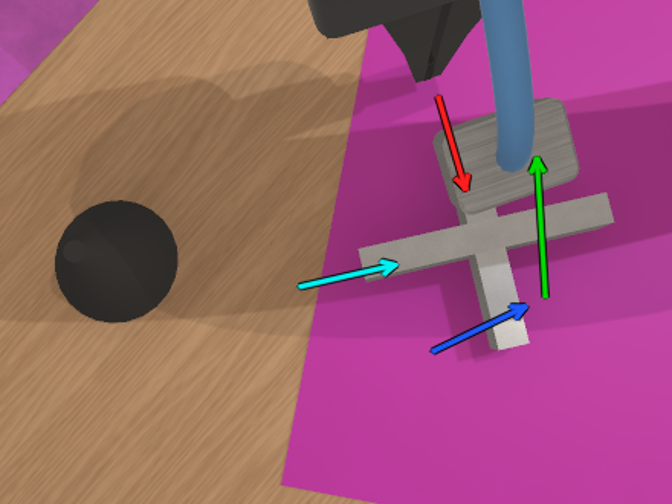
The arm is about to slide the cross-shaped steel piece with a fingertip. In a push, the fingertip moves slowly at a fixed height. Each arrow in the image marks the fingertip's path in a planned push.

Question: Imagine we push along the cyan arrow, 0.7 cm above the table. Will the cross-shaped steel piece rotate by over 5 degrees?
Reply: No.
